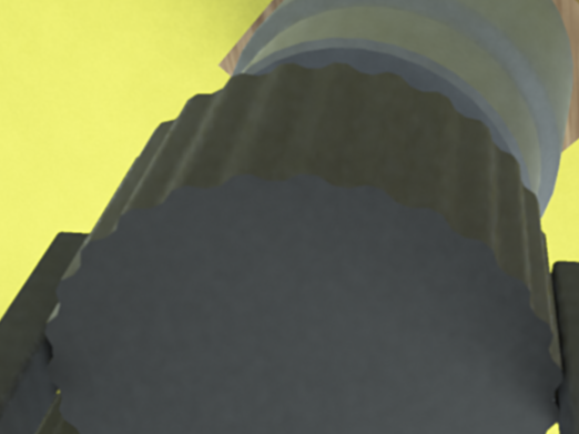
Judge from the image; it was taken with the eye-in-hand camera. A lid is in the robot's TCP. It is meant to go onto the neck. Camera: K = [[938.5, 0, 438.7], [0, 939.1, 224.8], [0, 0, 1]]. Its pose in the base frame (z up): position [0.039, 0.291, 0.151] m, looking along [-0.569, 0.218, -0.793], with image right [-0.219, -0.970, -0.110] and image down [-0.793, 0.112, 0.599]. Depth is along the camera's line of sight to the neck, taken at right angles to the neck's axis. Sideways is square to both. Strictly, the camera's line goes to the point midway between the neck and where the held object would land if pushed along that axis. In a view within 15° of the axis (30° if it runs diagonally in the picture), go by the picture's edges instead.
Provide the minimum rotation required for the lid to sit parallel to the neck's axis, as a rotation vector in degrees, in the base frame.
[-9, 2, 1]

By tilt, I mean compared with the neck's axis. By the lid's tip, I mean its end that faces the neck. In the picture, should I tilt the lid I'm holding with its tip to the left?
No

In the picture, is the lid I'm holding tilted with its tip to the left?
Yes

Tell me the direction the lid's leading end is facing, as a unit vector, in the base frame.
[-0.04, 0.09, -0.99]

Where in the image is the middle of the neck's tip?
(362, 201)

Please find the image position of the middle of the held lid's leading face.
(333, 259)

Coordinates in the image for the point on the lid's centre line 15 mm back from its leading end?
(316, 340)

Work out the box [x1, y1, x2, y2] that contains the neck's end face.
[207, 48, 523, 329]

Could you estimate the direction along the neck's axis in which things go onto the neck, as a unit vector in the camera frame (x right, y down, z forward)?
[0.19, -0.54, 0.82]

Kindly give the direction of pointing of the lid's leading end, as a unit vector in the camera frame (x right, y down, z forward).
[0.03, -0.55, 0.83]

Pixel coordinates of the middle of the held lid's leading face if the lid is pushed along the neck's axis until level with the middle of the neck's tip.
(362, 201)

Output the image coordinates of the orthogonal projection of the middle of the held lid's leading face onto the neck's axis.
(333, 259)
